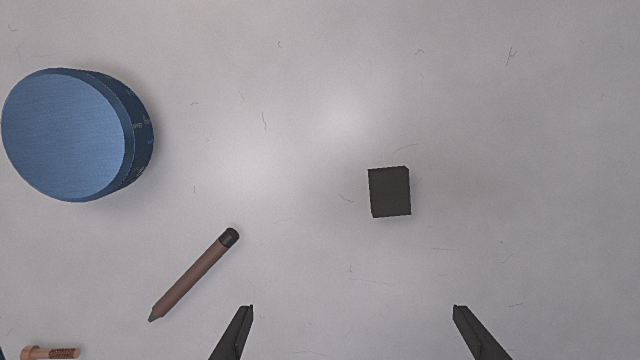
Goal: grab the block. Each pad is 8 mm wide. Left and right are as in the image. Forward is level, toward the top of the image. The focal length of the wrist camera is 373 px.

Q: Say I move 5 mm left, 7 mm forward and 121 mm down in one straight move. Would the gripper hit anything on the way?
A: Yes

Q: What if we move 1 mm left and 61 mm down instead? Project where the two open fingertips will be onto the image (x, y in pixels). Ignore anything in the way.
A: (270, 257) and (418, 256)

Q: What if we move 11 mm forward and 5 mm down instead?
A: (254, 284) and (450, 284)

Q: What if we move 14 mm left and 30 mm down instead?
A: (239, 281) and (409, 280)

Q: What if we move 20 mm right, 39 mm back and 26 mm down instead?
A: (300, 348) and (468, 348)

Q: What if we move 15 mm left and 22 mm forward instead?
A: (219, 267) and (424, 266)

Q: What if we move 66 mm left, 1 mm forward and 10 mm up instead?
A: (102, 320) and (310, 320)

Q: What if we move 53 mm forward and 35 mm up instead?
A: (227, 230) and (497, 229)
